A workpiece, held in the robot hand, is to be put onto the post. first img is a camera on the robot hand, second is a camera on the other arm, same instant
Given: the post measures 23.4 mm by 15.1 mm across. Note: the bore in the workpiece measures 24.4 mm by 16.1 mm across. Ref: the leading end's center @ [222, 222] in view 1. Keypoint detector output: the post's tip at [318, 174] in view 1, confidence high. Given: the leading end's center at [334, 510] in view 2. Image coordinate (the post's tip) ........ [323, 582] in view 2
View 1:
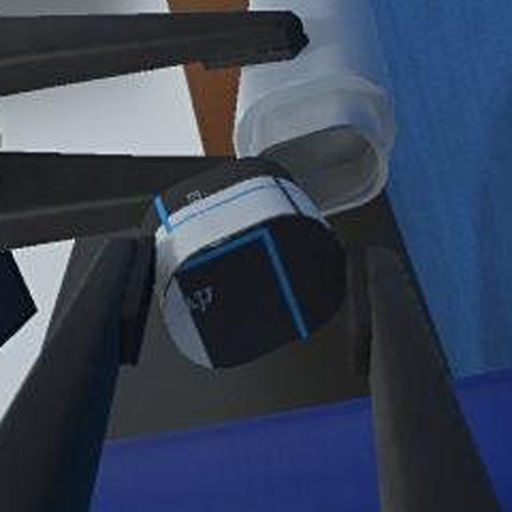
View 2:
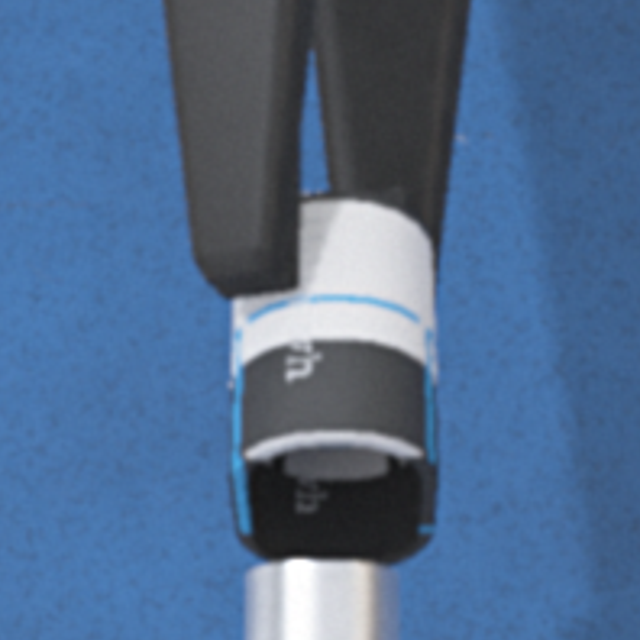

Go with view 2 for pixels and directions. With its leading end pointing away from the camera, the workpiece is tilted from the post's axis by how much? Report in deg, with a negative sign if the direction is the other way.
-16
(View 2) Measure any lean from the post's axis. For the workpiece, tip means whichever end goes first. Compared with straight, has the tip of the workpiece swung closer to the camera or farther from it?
closer
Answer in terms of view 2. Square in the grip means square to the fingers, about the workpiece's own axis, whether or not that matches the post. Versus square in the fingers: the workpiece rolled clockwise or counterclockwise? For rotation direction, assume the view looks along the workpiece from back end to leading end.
counterclockwise
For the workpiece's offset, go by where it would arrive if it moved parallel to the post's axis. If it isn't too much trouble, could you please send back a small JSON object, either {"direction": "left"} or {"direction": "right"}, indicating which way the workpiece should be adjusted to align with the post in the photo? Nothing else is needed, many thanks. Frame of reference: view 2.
{"direction": "left"}
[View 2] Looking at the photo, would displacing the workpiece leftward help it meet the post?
Yes
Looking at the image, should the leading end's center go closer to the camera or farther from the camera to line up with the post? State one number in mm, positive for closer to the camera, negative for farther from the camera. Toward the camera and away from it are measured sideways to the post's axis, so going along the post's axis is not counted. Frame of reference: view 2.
-17
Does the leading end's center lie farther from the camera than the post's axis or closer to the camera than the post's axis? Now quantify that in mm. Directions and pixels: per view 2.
closer, 17 mm
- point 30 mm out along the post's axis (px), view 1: [323, 268]
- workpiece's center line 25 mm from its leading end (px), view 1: [256, 288]
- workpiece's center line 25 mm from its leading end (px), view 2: [334, 288]
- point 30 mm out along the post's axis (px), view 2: [324, 302]
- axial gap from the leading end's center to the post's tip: 4 mm
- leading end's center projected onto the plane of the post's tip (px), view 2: [334, 551]
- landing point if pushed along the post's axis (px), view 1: [223, 211]
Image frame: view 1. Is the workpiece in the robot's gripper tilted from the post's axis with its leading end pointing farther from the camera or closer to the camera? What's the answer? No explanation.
farther
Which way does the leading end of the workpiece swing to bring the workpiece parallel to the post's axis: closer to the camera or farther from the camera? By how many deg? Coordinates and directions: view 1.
closer, 6°
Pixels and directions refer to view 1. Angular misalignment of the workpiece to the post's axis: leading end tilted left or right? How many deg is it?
left, 15°
